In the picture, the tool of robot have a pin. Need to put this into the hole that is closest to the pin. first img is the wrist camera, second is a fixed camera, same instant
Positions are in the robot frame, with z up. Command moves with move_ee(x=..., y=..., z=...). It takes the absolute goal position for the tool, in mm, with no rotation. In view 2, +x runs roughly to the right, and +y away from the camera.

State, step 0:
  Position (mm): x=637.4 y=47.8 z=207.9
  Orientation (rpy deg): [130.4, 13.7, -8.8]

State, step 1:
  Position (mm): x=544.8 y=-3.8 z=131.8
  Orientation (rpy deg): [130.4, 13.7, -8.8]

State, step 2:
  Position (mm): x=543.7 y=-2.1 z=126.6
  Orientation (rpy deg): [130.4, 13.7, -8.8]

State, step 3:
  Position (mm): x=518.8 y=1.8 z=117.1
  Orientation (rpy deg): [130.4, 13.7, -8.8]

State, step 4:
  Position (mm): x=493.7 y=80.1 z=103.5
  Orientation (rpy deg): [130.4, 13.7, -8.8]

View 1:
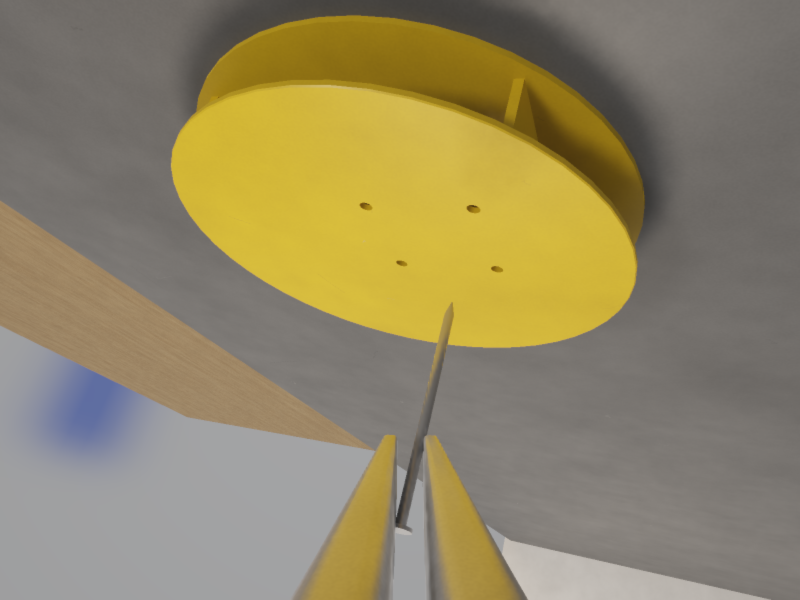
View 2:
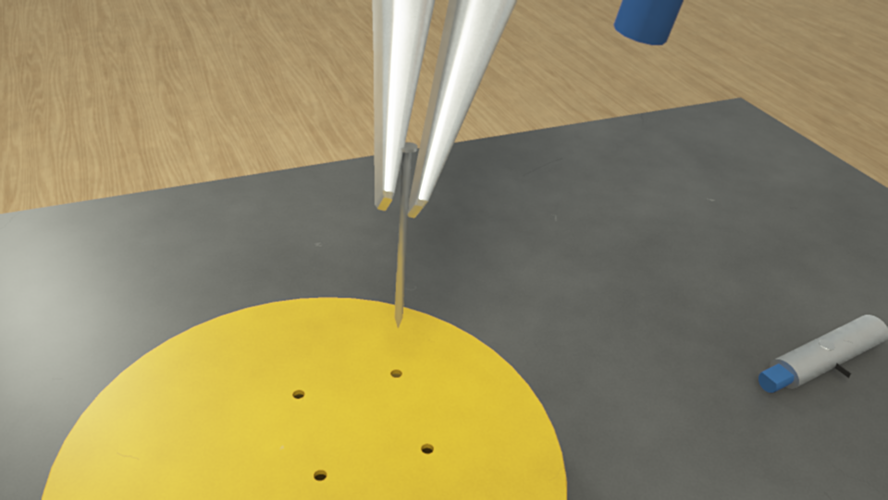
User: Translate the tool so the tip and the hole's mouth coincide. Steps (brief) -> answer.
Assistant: Now at x=493.7 y=80.1 z=103.5
Move by x=0.8 y=6.5 z=-29.2
x: 493.7 + 0.8 = 494.5
y: 80.1 + 6.5 = 86.6
z: 103.5 - 29.2 = 74.3
Final answer: move_ee(x=494.5, y=86.6, z=74.3)
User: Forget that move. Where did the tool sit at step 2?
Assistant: x=543.7 y=-2.1 z=126.6
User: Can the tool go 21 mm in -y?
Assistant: move_ee(x=493.7, y=59.1, z=103.5)
